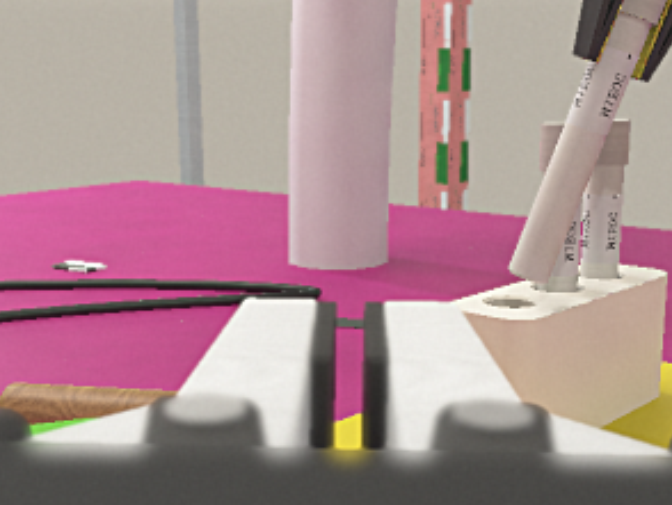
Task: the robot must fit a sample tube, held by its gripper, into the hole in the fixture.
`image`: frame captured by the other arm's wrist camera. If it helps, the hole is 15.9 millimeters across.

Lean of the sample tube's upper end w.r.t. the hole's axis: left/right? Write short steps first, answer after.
Tip at x=527, y=277
50 mm back along its center line: x=589, y=121
If it were straight, that would be at x=533, y=111
The difference has a component of 56.6 px right
At about 3.46 px/mm, that's 56.6 / 3.46 = 16.4 mm
Its upper end leans asin(16.4 / 50) = 19° that way, so its tip points left
Answer: right
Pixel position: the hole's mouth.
x=510, y=301
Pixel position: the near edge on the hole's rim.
x=510, y=307
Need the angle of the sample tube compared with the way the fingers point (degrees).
0
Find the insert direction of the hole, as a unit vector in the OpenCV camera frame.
[0.01, 0.97, 0.23]
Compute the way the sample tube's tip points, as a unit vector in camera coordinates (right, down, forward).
[-0.32, 0.92, 0.24]
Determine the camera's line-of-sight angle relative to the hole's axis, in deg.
77
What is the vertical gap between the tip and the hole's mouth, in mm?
7.9
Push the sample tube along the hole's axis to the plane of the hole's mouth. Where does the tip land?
x=526, y=302
